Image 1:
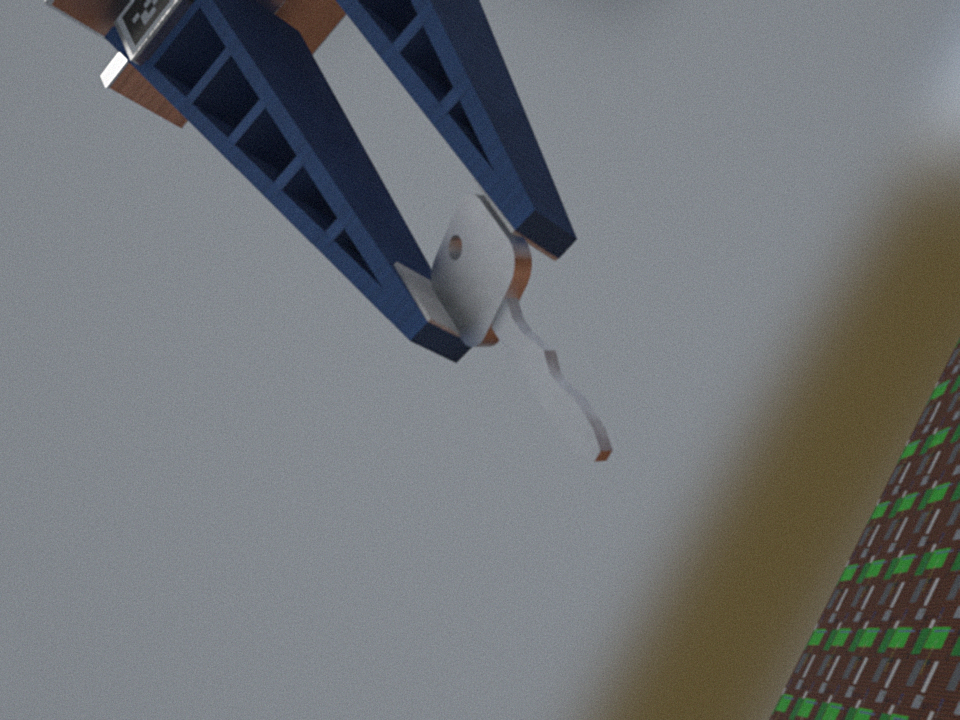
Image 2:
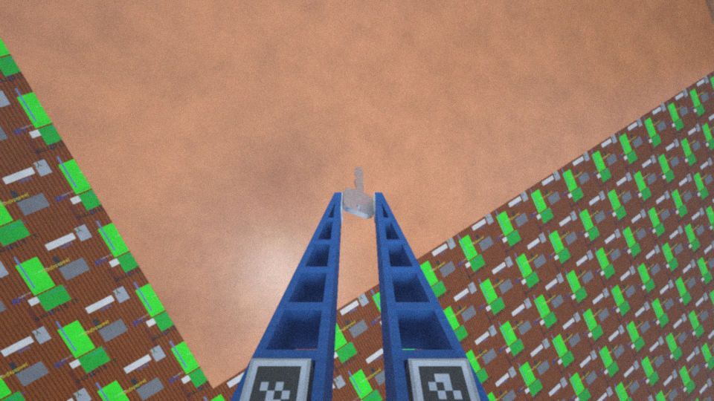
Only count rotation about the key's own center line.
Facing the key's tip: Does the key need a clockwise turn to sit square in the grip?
yes
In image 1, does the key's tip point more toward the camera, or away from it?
toward
